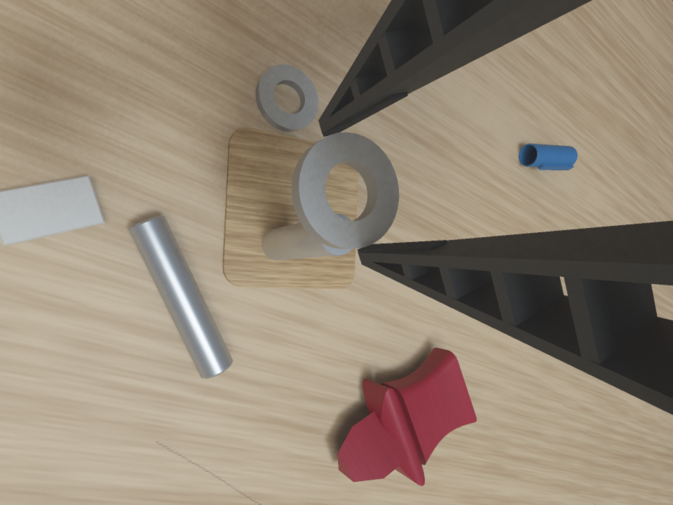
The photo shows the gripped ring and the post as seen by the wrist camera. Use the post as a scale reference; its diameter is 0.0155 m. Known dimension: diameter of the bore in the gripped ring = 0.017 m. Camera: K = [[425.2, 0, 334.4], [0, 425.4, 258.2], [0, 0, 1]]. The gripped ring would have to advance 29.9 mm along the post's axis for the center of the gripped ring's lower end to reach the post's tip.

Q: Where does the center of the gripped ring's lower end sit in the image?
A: x=342, y=193
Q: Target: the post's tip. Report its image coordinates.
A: x=338, y=234
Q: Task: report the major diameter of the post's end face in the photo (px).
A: 42
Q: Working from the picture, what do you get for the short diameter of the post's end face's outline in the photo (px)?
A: 36
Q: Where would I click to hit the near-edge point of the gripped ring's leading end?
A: x=292, y=203
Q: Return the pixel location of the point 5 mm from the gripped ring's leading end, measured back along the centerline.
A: x=351, y=191
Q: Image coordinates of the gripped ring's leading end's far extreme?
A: x=387, y=184
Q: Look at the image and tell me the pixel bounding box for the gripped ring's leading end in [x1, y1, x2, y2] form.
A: [291, 137, 388, 249]
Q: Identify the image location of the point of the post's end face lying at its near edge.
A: x=320, y=239
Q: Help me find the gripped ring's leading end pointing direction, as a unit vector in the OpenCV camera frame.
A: [-0.48, 0.00, 0.88]
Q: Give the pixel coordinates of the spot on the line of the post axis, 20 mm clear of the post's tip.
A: x=368, y=229
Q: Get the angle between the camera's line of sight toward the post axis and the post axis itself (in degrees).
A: 30
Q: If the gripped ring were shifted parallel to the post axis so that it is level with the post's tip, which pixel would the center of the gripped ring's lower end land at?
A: x=300, y=207
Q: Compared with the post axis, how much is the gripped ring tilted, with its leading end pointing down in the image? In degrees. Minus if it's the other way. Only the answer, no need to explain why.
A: -2
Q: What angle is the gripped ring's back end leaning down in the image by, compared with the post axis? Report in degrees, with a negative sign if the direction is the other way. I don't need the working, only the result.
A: 2
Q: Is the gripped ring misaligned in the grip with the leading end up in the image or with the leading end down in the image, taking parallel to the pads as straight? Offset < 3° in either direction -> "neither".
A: neither
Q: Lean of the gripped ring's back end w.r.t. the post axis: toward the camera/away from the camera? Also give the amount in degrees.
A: 1° toward
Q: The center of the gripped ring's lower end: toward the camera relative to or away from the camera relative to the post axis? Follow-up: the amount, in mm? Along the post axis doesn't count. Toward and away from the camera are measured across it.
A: 13 mm toward
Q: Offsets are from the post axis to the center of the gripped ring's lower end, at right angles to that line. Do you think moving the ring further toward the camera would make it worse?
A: Yes
